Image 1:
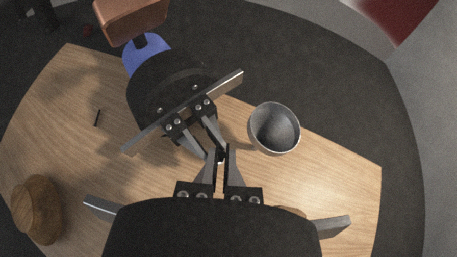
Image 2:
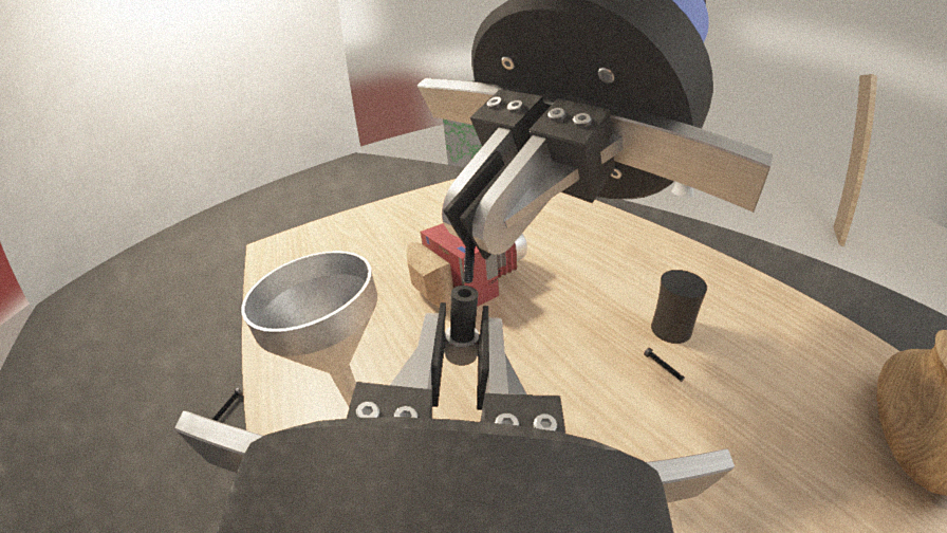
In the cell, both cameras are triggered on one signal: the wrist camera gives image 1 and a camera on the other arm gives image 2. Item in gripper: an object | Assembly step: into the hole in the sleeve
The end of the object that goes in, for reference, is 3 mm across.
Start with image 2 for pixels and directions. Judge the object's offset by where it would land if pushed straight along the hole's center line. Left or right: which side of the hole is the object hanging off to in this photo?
right

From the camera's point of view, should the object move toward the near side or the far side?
Toward the near side.

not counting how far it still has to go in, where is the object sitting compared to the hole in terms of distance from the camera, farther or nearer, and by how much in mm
farther, 5.3 mm
